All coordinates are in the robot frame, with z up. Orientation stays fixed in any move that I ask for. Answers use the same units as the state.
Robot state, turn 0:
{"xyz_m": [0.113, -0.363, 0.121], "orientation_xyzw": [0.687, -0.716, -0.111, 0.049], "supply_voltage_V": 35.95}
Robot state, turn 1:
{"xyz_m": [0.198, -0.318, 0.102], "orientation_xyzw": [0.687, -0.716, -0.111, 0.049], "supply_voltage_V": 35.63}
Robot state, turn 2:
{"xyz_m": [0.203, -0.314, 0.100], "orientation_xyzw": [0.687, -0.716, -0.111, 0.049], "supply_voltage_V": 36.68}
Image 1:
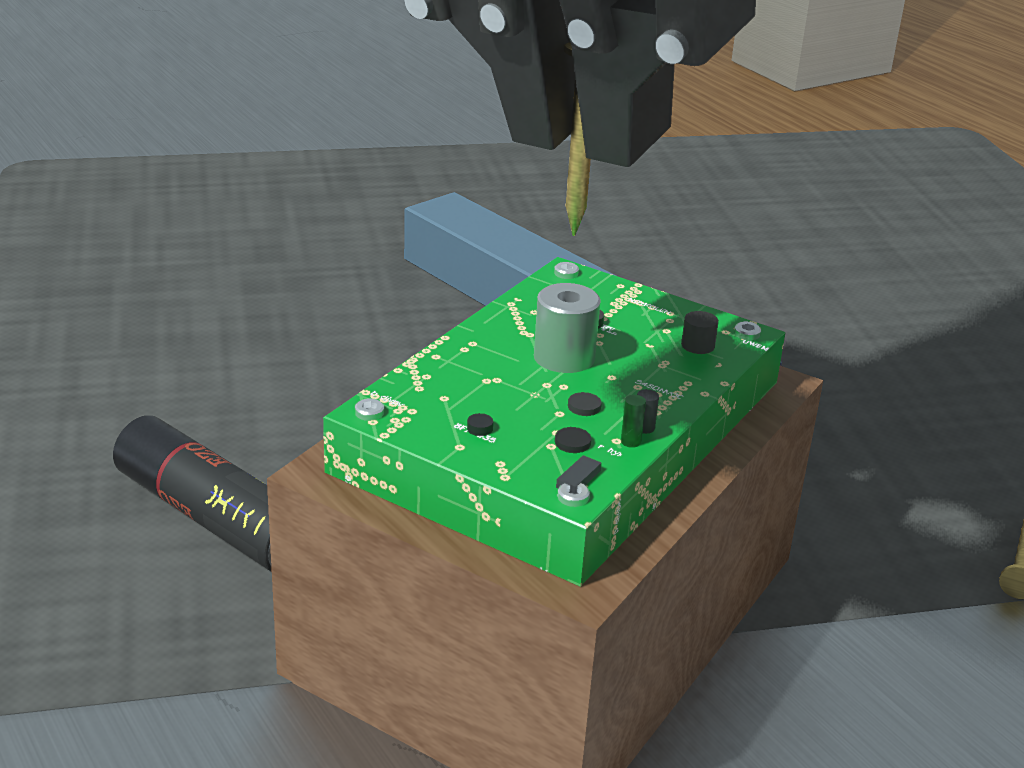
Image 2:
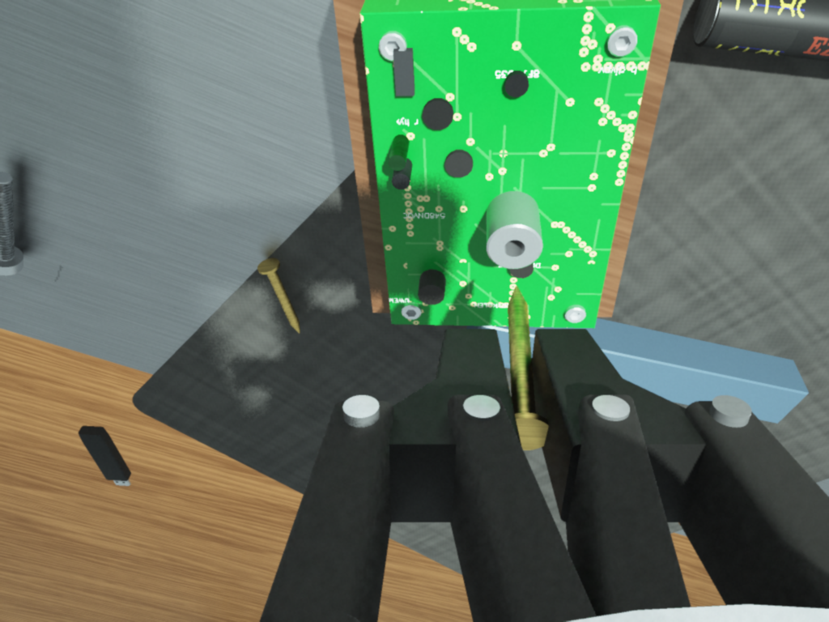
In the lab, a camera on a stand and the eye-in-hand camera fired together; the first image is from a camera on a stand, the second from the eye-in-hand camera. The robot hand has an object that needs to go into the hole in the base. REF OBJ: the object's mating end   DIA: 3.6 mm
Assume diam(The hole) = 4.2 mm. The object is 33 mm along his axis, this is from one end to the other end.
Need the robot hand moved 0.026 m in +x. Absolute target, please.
[0.229, -0.314, 0.100]
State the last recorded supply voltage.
36.68 V
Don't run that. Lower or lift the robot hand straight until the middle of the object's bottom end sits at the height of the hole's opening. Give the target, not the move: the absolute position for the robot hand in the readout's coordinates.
[0.203, -0.314, 0.088]
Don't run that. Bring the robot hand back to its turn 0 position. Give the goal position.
[0.113, -0.363, 0.121]
